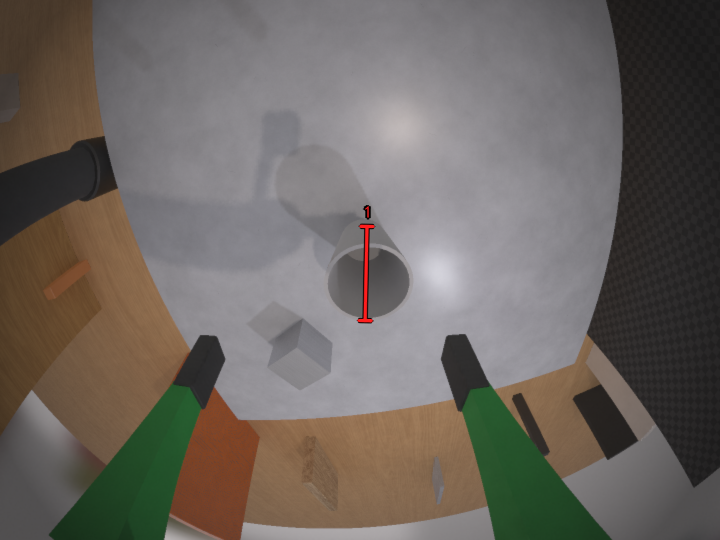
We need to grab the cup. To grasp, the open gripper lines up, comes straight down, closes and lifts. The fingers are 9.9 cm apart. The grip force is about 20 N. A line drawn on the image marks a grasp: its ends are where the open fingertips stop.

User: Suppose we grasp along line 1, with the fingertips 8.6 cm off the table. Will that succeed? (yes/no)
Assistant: yes

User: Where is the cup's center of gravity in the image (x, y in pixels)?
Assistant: (365, 258)
